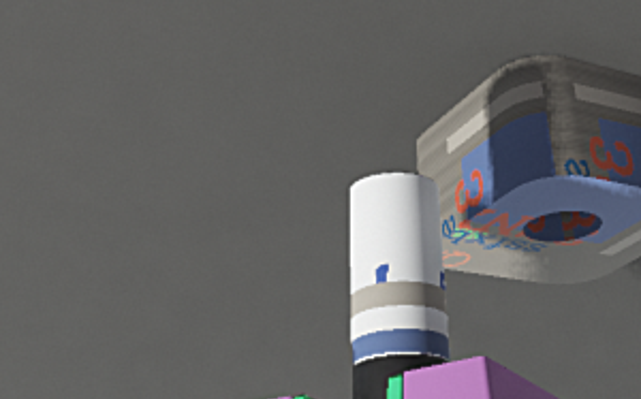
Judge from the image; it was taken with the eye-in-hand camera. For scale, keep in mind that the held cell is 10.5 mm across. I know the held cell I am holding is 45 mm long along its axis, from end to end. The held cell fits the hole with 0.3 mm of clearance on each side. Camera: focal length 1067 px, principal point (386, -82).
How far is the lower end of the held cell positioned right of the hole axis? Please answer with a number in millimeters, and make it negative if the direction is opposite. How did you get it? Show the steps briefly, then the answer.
Tip at (394, 187), hole at (562, 226)
Gap along the axis ≈ 3.8 mm
Pushed straight in, it lands at (392, 157)
Its miss has a component of 160.0 px left
Scale that way ≈ 7.72 px/mm
Offset = 160.0 / 7.72 = 20.7 mm
Final answer: -20.7

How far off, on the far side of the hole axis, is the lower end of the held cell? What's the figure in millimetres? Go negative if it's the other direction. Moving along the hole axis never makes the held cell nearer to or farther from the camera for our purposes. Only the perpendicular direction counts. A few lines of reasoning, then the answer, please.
Tip at (394, 187), hole at (562, 226)
Gap along the axis ≈ 3.8 mm
Pushed straight in, it lands at (392, 157)
Its miss has a component of 84.6 px closer to the camera
Scale that way ≈ 3.12 px/mm
Offset = 84.6 / 3.12 = 27.1 mm
Final answer: -27.1

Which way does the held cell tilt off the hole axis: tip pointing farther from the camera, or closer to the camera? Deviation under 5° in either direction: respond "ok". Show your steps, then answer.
If it were straight, the held cell would be seen about 66° from end-on
It's seen about 68° from end-on
Its rear end leans 68 - 66 = 2° farther from the camera, so its tip points closer to the camera
Final answer: ok
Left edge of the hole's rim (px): (522, 230)
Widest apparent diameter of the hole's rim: 80 px
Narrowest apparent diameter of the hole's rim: 30 px
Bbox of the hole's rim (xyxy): [522, 210, 602, 242]
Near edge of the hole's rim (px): (562, 211)
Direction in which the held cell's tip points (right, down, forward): [-0.03, -0.81, 0.59]
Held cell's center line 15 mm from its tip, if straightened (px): (401, 316)
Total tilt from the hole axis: 2°
